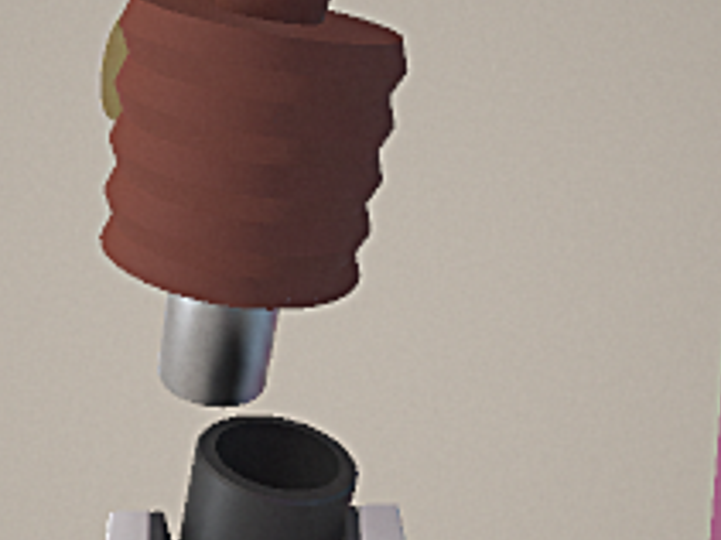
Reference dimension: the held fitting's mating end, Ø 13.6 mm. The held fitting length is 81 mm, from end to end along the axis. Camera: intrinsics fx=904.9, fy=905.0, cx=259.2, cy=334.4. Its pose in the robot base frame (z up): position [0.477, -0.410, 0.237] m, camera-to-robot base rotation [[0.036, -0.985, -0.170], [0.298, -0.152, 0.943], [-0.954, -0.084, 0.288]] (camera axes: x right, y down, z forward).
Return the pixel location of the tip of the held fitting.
(211, 379)
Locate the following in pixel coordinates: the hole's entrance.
(278, 454)
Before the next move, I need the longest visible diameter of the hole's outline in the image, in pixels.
127
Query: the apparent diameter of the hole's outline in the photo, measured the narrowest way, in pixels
64
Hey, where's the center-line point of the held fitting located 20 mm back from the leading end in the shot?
(235, 230)
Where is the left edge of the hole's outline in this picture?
(215, 441)
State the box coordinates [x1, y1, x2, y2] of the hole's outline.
[215, 422, 340, 490]
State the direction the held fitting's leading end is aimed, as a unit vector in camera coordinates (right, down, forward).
[-0.16, 0.88, 0.44]
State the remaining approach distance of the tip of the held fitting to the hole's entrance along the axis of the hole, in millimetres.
0.6 mm
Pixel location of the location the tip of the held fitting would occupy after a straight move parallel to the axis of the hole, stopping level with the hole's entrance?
(210, 383)
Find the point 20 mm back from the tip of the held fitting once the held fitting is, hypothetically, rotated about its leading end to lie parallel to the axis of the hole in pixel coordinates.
(239, 227)
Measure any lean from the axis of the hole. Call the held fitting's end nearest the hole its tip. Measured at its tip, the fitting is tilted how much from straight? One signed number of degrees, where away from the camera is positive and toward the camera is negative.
+3.6°
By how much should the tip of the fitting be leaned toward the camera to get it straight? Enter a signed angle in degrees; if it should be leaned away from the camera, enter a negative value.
3.6°
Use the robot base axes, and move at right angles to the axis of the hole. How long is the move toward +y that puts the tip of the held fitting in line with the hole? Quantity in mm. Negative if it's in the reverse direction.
-10.7
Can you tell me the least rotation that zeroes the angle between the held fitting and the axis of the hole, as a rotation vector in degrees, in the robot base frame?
[1, 0, 4]
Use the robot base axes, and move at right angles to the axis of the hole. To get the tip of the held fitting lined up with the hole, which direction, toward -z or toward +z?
-z
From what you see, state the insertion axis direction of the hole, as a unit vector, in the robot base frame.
[-0.96, 0.17, 0.21]
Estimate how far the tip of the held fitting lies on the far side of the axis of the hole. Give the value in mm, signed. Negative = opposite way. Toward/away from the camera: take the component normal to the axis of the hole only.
13.9
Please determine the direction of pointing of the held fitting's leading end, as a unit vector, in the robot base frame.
[-0.95, 0.24, 0.21]
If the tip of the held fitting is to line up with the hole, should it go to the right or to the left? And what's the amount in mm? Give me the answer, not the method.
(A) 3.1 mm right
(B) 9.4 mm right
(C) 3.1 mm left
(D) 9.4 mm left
B
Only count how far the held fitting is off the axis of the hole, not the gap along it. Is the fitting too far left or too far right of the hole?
left
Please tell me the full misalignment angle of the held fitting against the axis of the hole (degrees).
3.7
